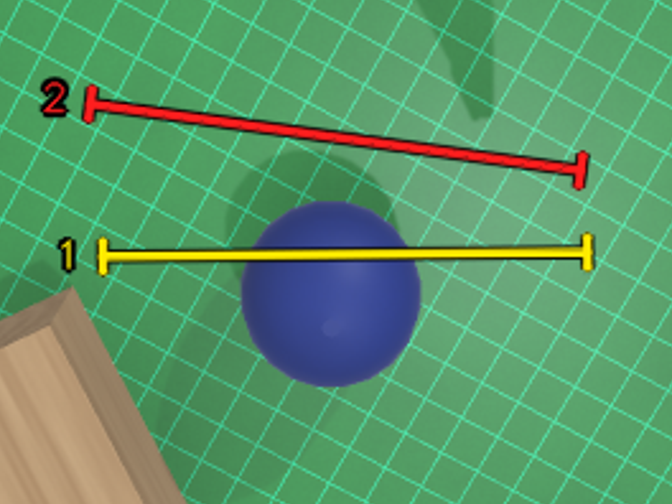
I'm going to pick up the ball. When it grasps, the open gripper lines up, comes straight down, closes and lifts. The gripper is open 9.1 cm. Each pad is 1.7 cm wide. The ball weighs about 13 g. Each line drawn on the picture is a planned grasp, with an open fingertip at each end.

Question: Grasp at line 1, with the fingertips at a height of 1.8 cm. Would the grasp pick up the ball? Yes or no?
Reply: Yes
